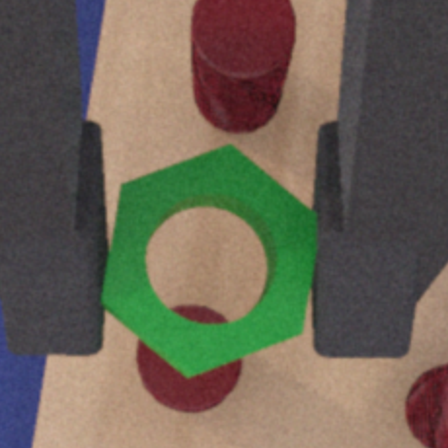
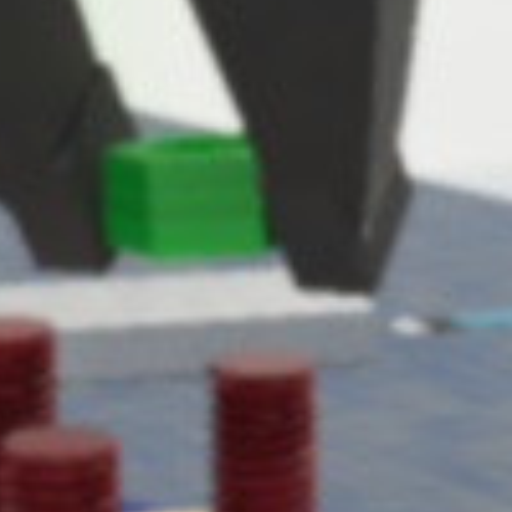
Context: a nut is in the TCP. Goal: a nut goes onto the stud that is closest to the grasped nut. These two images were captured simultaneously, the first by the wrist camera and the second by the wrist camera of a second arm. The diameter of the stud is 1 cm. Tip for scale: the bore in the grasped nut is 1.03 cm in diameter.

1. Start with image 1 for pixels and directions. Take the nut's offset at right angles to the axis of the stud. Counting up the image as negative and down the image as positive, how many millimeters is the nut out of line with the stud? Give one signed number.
-7.0 mm

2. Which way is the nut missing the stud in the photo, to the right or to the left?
It's missing it to the right.

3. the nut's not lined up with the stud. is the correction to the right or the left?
to the left

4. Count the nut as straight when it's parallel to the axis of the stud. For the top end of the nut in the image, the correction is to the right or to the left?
left

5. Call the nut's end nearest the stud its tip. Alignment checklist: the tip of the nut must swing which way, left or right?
right

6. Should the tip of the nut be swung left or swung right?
It should be swung right.
